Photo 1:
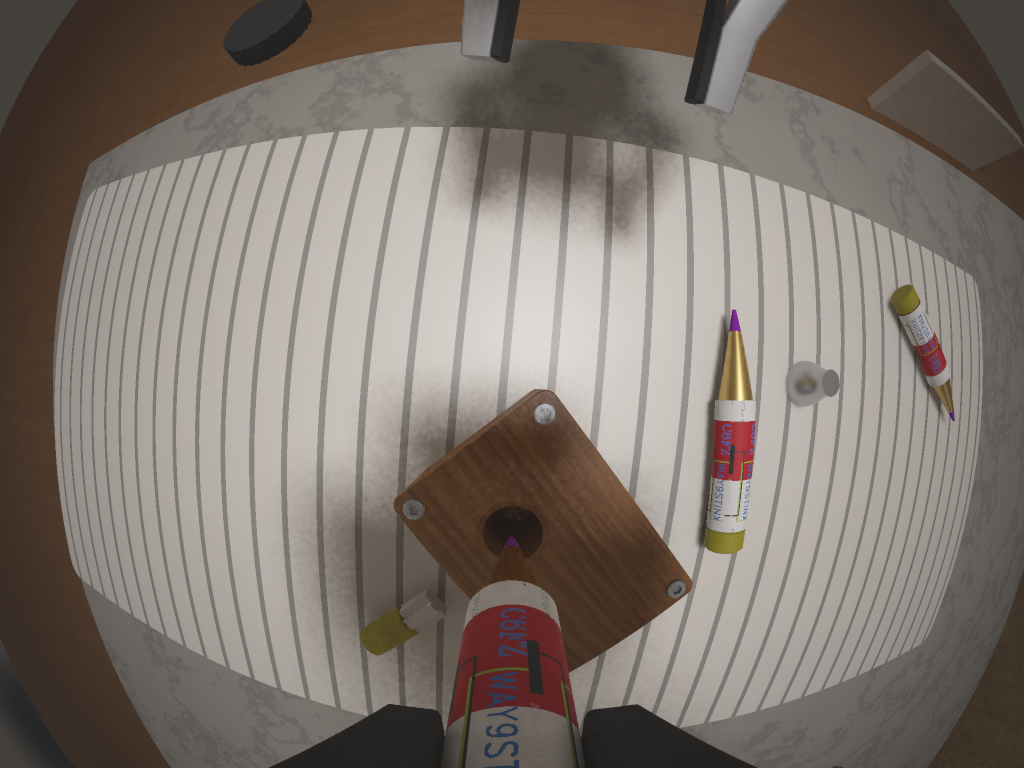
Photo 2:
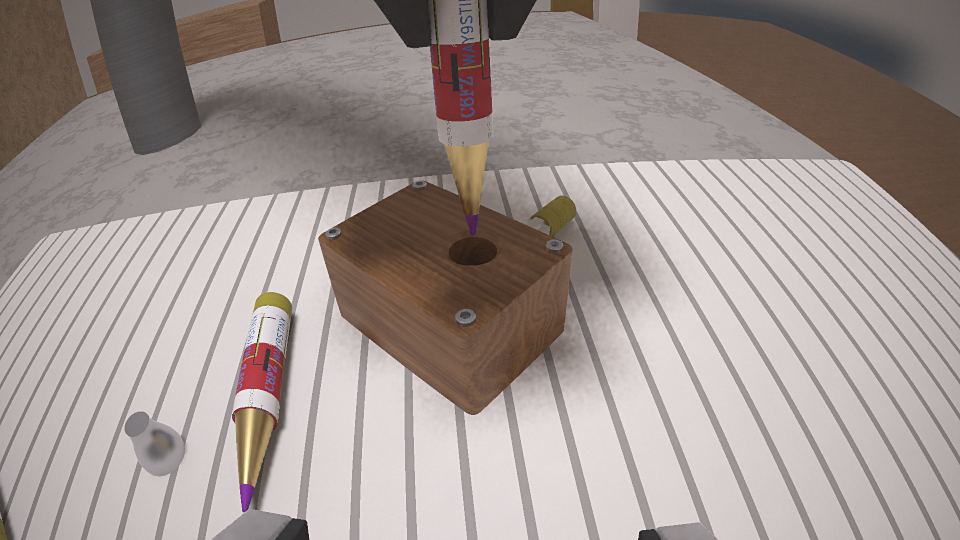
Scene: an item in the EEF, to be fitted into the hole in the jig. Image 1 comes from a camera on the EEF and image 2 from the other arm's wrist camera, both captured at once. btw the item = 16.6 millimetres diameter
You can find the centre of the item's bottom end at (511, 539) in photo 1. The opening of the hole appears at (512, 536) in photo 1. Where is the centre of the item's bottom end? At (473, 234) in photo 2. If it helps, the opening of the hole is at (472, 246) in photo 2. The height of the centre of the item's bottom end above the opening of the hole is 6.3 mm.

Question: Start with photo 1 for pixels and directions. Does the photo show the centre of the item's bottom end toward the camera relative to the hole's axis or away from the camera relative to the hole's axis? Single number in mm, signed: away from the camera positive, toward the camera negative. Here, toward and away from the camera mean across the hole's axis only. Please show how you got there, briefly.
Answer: Photo 1: leading end at (511, 539), hole at (512, 536)
Photo 2: leading end at (473, 234), hole at (472, 246)
Let g be the gap along the axis, d the offset away from photo 1's camera, and s the offset to the right in photo 1
s ≈ -0.2 mm
In photo 1 it looks 0.7 mm out along the axis: 0.36 g + 0.93 d = 0.7
In photo 2 it looks 4.1 mm out along the axis: 0.8 g + 0.59 d - 0.08 s = 4.1
Solving: g = 6.4 mm, d = -1.7 mm
=> -1.7
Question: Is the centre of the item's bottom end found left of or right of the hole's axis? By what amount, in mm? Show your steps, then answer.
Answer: Leading end at (511, 539), hole at (512, 536)
Gap along the axis ≈ 6.3 mm
Pushed straight in, it lands at (512, 530)
Its miss has a component of 0.8 px left
Scale that way ≈ 3.63 px/mm
Offset = 0.8 / 3.63 = 0.2 mm
=> Left, 0.2 mm
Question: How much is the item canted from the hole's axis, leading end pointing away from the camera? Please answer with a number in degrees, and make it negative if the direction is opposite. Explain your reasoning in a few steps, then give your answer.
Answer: Leading end at (511, 539)
50 mm back along its center line: (512, 672)
If it were straight, that would be at (510, 657)
The difference has a component of 14.6 px away from the camera
At about 4.78 px/mm, that's 14.6 / 4.78 = 3.1 mm
Its rear end leans asin(3.1 / 50) = 4° that way, so its leading end points toward the camera
=> -4
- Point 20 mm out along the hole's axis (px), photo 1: (512, 567)
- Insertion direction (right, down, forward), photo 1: [-0.01, 0.02, 1.00]
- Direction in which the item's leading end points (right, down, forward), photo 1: [-0.01, -0.04, 1.00]
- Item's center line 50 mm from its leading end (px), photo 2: (462, 88)
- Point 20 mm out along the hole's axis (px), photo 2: (469, 197)
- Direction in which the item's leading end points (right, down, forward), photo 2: [0.05, 0.81, 0.58]
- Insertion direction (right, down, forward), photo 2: [0.04, 0.77, 0.63]
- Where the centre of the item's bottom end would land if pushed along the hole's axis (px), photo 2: (474, 249)
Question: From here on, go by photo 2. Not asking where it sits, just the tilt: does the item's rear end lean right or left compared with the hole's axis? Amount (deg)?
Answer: Left, 1°
